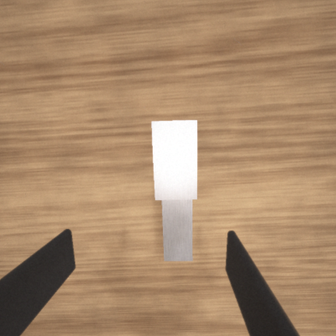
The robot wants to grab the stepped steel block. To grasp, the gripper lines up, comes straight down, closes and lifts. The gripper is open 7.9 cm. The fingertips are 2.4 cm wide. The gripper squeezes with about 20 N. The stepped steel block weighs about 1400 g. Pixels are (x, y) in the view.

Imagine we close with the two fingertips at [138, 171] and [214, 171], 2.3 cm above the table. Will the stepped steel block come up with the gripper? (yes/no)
yes
